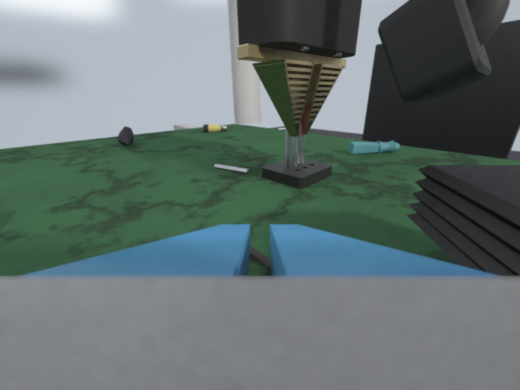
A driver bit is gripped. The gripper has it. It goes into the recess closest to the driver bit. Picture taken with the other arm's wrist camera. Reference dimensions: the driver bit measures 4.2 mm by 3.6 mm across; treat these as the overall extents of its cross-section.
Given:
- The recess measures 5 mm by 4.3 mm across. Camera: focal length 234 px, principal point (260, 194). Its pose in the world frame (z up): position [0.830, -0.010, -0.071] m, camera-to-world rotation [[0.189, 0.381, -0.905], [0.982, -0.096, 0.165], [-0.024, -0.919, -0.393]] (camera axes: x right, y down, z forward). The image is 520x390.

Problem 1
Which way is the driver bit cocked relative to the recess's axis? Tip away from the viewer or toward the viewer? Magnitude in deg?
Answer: Unclear from this view: probably between 26.0° toward and 5.0° away. A closer look or another angle would help.

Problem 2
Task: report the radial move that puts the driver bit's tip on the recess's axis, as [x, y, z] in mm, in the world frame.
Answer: [-0.1, 0.1, 0.0]

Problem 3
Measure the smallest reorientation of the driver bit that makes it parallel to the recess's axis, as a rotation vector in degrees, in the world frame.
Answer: [0, 1, 0]

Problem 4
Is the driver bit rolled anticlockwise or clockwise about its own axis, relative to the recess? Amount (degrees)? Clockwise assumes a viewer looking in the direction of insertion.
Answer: Can't tell exactly from this view: probably between 13.0° clockwise and 66.0° anticlockwise. I'd look again from closer, or from another side.

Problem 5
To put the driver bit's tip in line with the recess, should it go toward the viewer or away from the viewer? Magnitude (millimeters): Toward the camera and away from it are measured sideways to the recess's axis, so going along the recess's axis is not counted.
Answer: Unclear from this view: probably between 5.0 mm toward and 5.0 mm away. I'd look again from closer, or from another side.

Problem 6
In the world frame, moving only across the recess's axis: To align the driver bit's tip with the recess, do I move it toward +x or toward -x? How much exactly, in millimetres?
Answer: -x, 0.1 mm

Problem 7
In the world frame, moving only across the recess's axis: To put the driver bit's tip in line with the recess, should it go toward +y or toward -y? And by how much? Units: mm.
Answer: +y, 0.1 mm
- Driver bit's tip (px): (297, 163)
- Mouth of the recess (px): (297, 169)
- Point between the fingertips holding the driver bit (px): (298, 135)
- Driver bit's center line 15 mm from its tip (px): (298, 142)
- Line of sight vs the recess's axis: 73.0°

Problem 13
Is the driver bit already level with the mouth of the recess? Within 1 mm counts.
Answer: No
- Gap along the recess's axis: 5.0 mm
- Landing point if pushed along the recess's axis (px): (297, 169)
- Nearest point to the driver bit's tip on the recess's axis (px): (297, 163)
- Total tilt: 0.7°
